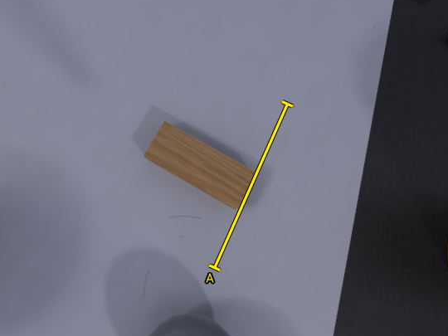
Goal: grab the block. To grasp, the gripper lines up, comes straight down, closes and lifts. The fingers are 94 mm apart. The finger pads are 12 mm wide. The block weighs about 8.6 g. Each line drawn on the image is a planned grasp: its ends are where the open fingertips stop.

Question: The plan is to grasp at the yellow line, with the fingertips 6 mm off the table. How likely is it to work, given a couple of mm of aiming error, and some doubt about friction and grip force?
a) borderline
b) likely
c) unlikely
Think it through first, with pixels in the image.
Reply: Open fingertips: (214, 267) and (287, 103)
Way in: clear.
The fingers overlap it by 7 mm from their tips.
Width at the pads: 20 mm
Once gripped, the pads press on it head-on.
Weight: about 8.6 g
Center of mass: (199, 165), 26 mm horizontally from the middle of where it's gripped
The pads can hold that.
Answer: b
